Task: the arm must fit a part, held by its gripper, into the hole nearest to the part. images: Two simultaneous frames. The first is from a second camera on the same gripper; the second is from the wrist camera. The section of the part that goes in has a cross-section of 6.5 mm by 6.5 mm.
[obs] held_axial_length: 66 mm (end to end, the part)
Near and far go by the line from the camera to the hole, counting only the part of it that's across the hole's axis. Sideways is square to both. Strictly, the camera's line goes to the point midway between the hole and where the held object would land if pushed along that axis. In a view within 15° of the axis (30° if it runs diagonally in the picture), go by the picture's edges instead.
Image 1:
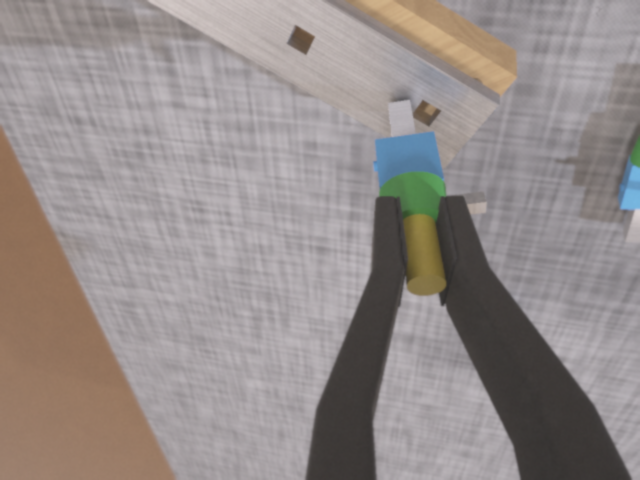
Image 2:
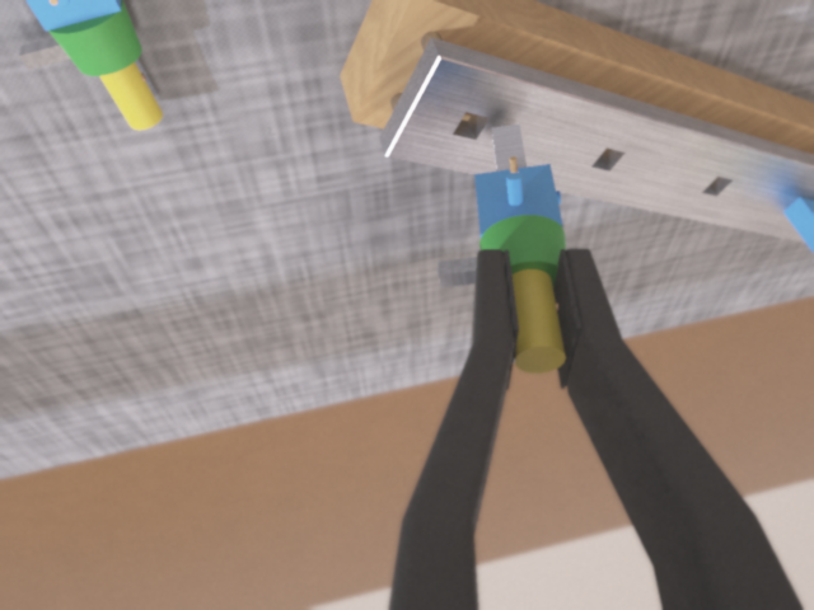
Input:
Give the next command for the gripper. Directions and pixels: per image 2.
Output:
Swing the part's rear end 10 degrees to the right and 11 degrees further from the camera, pivoting on its leading end. Twist it 35 degrees clockwise, as seen from its rear end. Move the part 6.4 mm to the left and 5.0 mm nearer to the camera. Then push it straight in.
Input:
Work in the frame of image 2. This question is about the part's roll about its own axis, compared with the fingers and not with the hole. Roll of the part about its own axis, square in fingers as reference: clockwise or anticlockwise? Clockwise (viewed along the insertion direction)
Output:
Anticlockwise
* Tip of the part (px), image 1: [399, 110]
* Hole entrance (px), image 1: [425, 113]
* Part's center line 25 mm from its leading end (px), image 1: [407, 164]
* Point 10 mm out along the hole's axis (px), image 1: [422, 130]
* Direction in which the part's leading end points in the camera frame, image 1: [0.00, -0.76, 0.65]
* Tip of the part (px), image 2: [506, 136]
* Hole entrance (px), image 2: [471, 126]
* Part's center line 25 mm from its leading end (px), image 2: [516, 206]
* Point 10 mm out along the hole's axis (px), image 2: [483, 154]
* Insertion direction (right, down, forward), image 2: [-0.23, -0.79, 0.56]
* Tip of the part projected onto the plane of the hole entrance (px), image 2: [502, 127]
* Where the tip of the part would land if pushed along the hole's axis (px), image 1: [401, 104]
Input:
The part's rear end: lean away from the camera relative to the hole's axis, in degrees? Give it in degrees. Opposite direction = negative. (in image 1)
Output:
4
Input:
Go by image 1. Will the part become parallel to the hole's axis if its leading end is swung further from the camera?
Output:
Yes
